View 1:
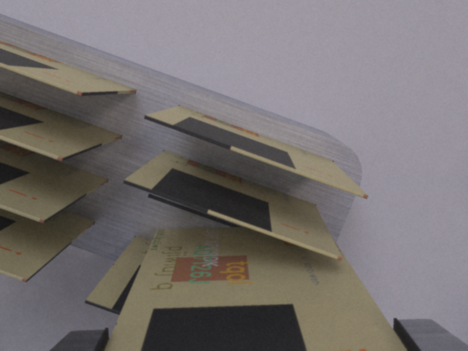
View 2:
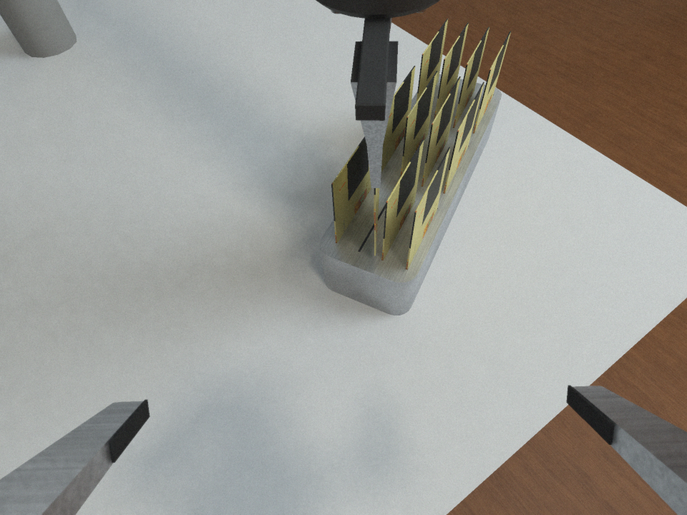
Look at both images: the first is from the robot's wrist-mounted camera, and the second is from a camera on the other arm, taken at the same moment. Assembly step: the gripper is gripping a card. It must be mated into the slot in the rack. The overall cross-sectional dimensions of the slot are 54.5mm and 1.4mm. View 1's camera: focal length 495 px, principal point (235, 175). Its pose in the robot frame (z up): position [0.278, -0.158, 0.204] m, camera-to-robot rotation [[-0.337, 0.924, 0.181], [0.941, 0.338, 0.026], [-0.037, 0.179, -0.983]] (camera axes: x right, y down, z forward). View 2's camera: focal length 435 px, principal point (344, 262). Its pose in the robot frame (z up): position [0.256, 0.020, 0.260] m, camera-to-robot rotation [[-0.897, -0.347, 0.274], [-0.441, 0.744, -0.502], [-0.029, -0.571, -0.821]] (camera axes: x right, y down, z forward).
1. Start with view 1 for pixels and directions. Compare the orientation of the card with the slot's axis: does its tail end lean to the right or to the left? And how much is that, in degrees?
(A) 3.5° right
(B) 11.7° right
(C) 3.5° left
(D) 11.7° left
A

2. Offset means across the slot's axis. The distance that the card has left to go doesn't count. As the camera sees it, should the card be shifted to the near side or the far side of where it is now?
the far side

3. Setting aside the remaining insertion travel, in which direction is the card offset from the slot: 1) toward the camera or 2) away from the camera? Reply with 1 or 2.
1

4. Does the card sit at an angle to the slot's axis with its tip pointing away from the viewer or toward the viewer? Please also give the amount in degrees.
0.8° toward

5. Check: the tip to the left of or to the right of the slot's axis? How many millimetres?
6 mm right

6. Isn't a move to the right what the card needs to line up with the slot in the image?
No

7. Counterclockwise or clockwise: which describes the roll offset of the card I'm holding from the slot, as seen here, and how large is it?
Counterclockwise, 21.1°.

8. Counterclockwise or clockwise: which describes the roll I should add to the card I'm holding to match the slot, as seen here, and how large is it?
Clockwise, 21.1°.

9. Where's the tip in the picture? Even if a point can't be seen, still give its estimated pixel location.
(240, 227)

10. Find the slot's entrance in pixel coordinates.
(223, 222)

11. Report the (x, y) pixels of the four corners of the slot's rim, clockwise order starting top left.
(151, 194), (297, 246), (295, 250), (150, 198)

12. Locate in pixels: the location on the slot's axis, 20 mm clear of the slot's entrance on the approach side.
(219, 240)

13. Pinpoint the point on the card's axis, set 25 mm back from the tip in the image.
(243, 255)

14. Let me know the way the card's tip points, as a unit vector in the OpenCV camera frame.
[-0.02, -0.20, 0.98]

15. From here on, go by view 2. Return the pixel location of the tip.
(377, 219)

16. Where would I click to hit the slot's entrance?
(376, 221)

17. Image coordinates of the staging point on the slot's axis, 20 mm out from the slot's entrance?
(377, 200)

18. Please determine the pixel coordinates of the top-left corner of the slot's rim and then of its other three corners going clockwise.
(391, 194), (393, 194), (360, 251), (358, 250)

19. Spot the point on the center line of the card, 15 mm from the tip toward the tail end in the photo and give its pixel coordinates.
(377, 204)

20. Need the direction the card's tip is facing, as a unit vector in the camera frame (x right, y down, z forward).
[0.06, 0.52, 0.85]

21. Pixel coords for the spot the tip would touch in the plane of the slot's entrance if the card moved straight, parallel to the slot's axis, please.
(376, 228)

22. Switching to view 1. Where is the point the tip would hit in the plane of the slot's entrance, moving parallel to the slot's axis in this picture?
(241, 221)
